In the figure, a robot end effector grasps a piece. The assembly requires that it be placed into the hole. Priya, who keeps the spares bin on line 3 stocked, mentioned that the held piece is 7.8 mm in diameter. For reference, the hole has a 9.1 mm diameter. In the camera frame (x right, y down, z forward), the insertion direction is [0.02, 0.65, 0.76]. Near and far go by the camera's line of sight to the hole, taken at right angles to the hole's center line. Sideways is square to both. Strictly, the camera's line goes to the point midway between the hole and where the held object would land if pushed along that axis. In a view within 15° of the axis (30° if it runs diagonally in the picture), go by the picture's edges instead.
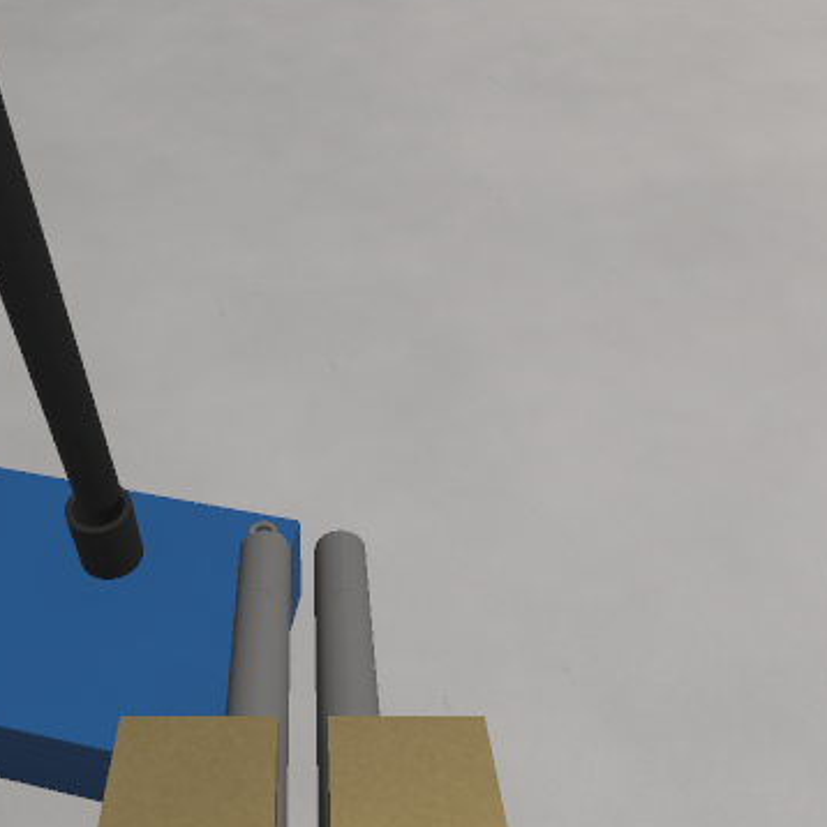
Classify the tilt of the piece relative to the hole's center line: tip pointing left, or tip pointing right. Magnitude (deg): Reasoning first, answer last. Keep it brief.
Tip at (98, 493)
50 mm back along its center line: (15, 246)
If it were straight, that would be at (24, 241)
The difference has a component of 10.8 px left
At about 7.97 px/mm, that's 10.8 / 7.97 = 1.4 mm
Its tail end leans asin(1.4 / 50) = 2° that way, so its tip points right
So: right, 2°
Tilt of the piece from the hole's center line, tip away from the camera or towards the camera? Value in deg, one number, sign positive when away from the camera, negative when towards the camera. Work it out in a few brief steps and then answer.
If it were straight, the piece would be seen about 43° from end-on
It's seen about 42° from end-on
Its tail end leans 43 - 42 = 1° towards the camera, so its tip points away from the camera
So: 1
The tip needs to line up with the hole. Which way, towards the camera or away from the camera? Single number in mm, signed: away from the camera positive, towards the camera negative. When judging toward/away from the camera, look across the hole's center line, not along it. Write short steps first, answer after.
Tip at (98, 493), hole at (98, 506)
Gap along the axis ≈ 2.8 mm
Pushed straight in, it lands at (101, 504)
Its miss has a component of 1.6 px away from the camera
Scale that way ≈ 4.3 px/mm
Offset = 1.6 / 4.3 = 0.4 mm
So: -0.4
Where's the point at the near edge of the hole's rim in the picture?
(103, 525)
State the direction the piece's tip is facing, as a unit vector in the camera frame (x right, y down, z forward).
[0.04, 0.63, 0.78]
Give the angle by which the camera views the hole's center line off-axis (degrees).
42°
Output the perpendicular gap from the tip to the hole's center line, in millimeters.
0.7 mm
